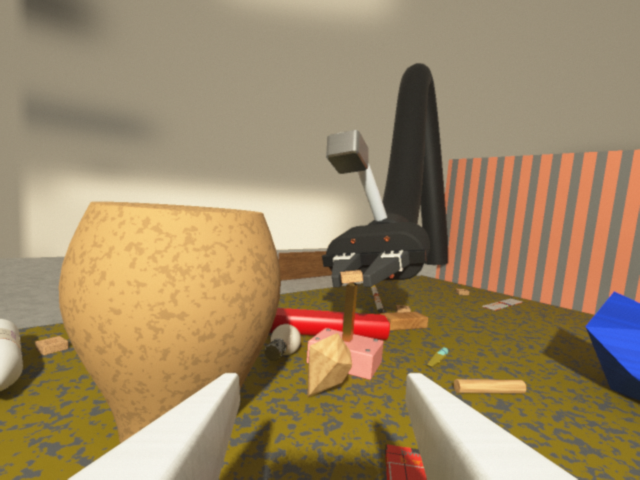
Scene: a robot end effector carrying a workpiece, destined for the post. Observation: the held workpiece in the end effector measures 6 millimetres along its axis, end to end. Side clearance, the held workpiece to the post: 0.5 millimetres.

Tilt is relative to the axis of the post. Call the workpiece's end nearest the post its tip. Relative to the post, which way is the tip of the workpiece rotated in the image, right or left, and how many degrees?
Right, 10.1 degrees
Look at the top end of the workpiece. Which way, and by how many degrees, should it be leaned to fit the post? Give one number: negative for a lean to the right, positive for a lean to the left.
-10.1°
